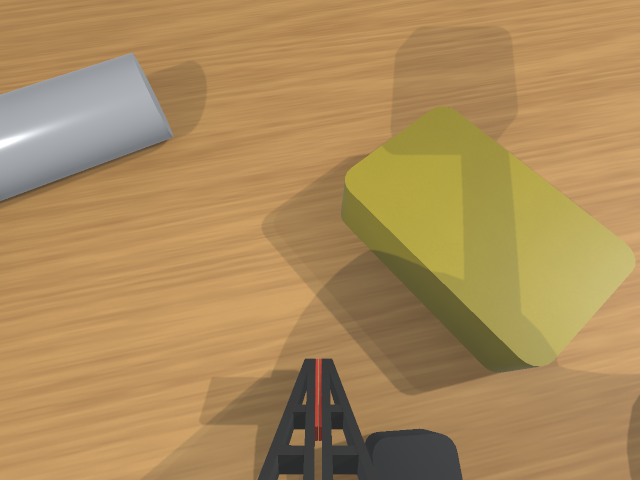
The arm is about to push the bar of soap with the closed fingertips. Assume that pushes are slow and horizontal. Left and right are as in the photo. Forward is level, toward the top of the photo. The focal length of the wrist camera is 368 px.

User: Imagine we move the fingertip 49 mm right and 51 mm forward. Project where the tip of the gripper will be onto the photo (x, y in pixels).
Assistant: (445, 226)

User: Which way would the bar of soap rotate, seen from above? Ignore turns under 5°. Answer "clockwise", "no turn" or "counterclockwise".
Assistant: clockwise
